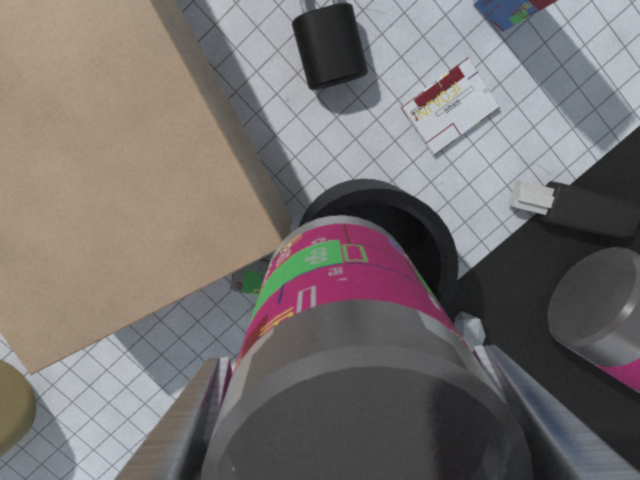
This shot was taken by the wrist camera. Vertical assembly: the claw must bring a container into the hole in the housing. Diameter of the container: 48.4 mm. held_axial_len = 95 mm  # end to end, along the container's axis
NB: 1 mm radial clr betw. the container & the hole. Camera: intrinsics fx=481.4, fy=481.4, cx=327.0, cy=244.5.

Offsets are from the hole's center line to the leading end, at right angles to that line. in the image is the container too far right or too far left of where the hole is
too far left

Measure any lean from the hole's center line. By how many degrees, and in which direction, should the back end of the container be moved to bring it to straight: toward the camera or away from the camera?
2°, toward the camera

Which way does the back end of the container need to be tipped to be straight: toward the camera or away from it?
The back end needs to be tipped toward the camera.

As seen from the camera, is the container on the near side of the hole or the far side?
near

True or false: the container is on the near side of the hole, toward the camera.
True

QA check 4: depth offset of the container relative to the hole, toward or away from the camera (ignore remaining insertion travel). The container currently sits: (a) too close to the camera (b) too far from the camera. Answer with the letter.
a
